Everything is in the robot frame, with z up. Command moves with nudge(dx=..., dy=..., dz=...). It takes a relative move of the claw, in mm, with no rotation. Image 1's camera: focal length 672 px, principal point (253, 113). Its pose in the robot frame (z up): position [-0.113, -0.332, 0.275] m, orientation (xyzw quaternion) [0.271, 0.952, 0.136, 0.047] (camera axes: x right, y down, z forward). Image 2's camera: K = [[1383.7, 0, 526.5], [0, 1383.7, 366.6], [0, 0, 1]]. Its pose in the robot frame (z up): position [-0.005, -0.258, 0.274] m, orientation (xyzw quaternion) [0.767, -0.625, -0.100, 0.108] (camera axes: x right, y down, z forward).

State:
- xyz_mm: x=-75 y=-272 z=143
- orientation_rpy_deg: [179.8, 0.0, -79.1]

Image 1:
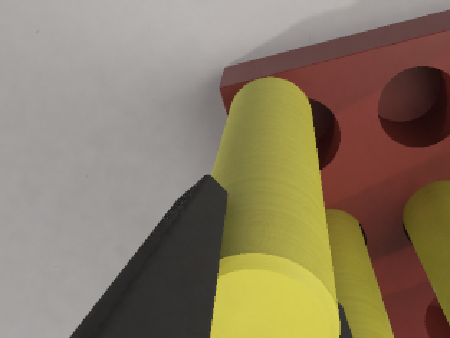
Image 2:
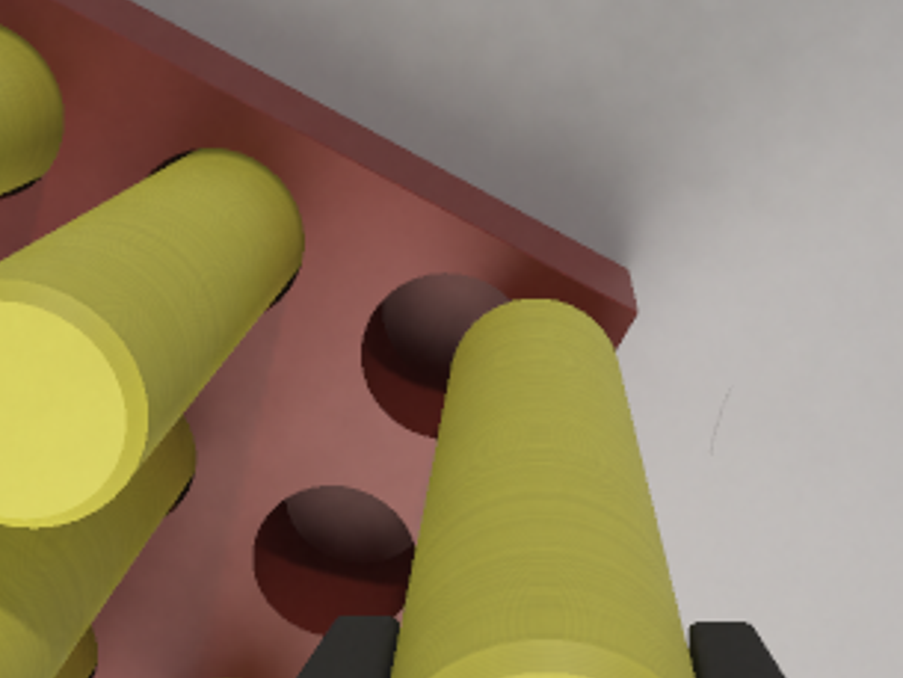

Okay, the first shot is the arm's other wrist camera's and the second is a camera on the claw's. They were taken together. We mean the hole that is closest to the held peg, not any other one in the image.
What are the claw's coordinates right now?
x=-75 y=-272 z=143
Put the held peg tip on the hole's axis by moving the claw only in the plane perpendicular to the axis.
nudge(dx=-3, dy=16, dz=0)
